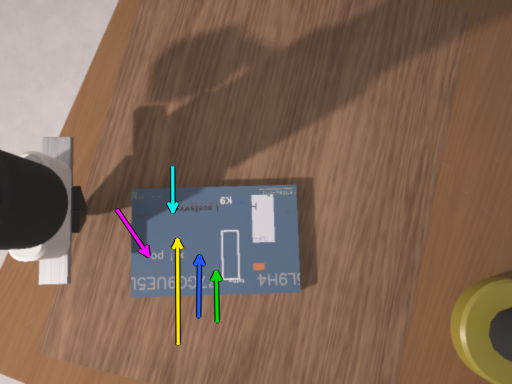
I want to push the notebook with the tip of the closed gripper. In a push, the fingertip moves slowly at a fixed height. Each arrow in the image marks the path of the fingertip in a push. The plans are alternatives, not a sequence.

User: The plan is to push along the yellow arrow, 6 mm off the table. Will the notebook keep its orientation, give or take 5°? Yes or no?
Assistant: No

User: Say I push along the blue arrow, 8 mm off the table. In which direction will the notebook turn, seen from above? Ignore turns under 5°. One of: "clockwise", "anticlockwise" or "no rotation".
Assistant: clockwise

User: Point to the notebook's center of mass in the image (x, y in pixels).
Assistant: (215, 240)
